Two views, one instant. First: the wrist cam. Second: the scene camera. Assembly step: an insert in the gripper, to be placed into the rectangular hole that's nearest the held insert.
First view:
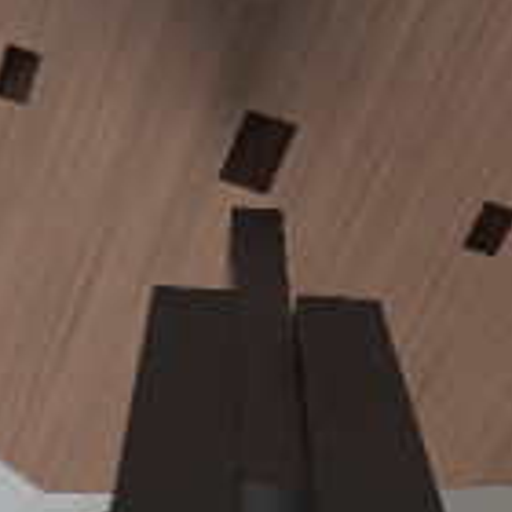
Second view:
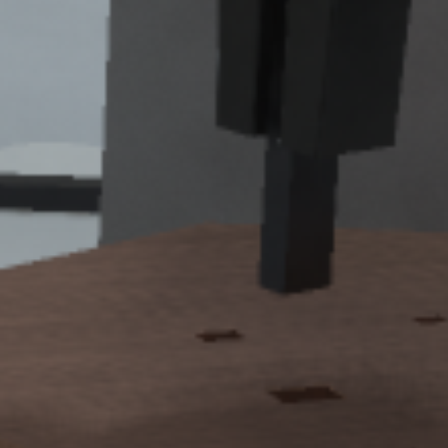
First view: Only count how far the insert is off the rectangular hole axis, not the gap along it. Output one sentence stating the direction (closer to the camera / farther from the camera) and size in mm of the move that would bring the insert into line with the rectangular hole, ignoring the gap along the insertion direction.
Move it 2 mm closer to the camera.
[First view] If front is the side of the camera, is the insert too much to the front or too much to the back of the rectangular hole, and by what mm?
Too much to the back, 2 mm.
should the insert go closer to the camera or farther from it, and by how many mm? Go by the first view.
closer to the camera, 2 mm
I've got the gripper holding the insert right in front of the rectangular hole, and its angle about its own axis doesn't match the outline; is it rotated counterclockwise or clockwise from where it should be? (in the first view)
It's rotated 16° counterclockwise from where it should be.
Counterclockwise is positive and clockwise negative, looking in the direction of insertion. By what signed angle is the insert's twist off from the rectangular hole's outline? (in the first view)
+16°
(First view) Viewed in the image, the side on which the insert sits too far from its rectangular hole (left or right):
Left
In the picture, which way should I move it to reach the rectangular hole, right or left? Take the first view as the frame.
right
